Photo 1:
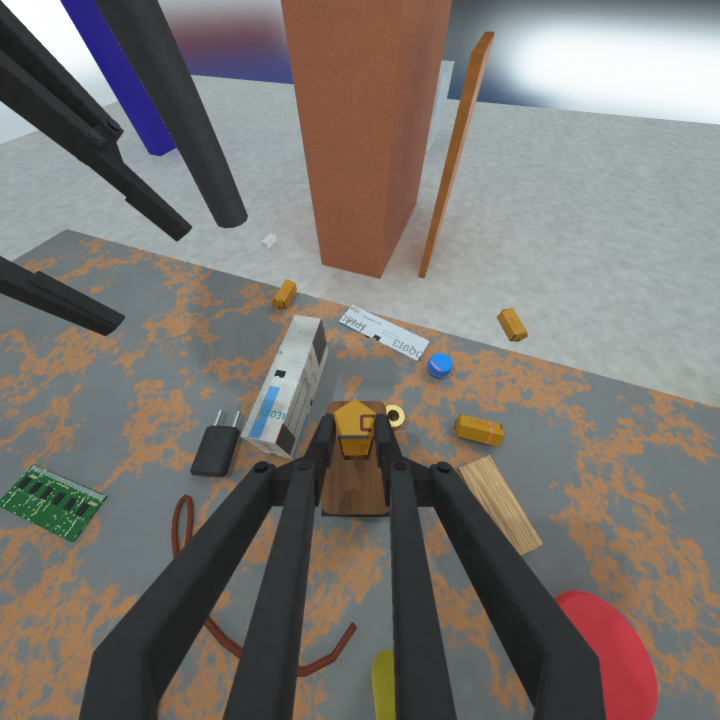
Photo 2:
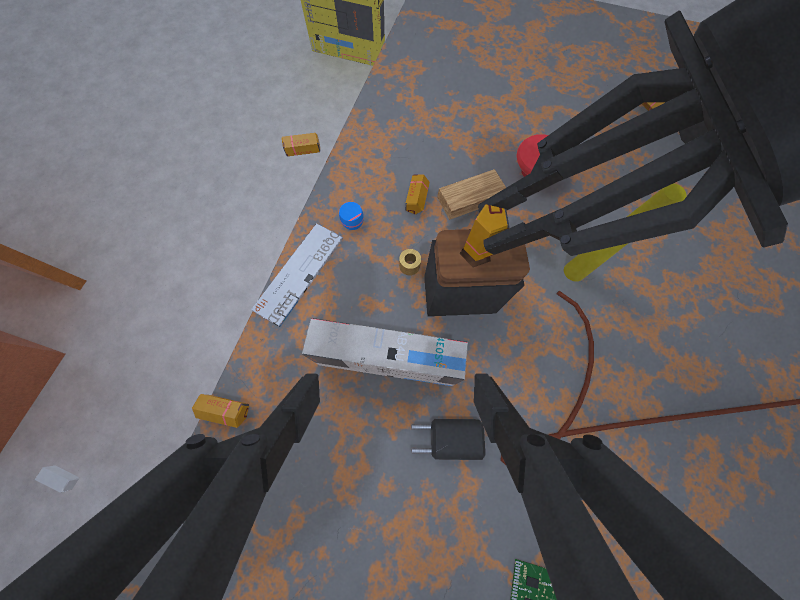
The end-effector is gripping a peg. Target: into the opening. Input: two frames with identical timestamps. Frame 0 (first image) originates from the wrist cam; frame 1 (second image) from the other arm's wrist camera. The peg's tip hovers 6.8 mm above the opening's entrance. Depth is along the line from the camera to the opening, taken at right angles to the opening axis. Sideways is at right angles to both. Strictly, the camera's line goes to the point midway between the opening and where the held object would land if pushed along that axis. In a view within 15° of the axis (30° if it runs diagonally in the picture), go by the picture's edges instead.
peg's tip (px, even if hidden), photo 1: (355, 440)
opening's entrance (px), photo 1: (356, 442)
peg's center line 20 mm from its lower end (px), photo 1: (355, 431)
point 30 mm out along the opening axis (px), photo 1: (355, 429)
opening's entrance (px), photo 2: (476, 252)
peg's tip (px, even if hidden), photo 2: (478, 248)
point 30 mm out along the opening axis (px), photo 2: (486, 232)
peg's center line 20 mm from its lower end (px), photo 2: (485, 234)
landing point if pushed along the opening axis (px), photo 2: (476, 252)
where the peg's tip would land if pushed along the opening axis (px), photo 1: (356, 443)
